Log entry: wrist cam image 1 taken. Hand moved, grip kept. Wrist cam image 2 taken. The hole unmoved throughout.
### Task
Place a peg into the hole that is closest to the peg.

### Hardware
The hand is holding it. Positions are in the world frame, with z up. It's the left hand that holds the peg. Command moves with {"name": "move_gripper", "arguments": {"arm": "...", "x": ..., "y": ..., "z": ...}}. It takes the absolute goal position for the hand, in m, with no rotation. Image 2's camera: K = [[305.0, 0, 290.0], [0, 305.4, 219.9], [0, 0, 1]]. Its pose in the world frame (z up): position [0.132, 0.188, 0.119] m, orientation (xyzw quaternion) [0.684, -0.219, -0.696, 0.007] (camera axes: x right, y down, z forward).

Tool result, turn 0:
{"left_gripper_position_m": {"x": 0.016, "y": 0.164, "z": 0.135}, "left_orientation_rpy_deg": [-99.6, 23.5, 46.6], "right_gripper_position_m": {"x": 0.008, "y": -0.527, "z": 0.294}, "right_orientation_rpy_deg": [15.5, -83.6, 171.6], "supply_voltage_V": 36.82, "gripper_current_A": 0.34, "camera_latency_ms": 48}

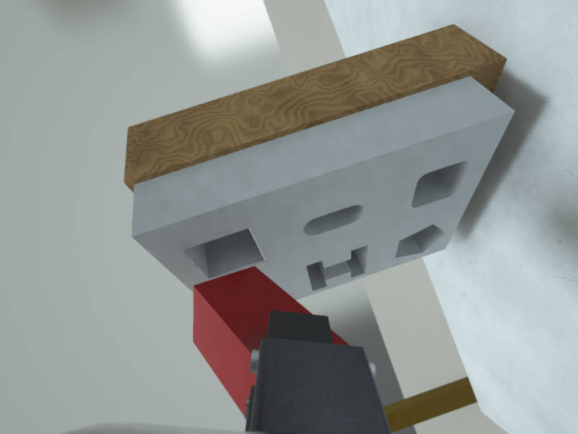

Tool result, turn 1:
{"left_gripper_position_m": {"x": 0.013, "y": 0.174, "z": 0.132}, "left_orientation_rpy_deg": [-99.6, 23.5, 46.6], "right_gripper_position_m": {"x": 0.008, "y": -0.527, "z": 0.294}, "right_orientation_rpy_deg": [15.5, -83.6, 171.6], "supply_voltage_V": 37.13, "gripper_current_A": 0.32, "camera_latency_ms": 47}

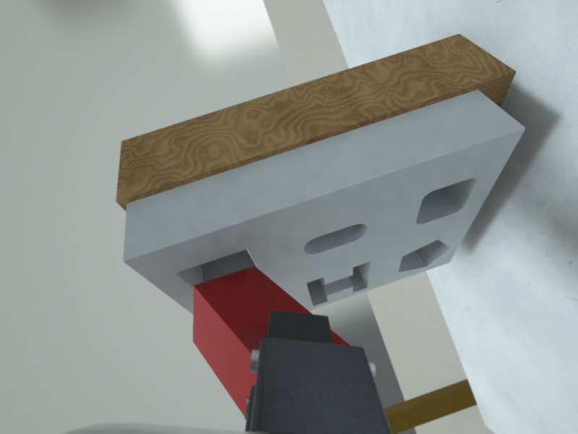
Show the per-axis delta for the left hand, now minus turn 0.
{"x": -0.003, "y": 0.010, "z": -0.003}
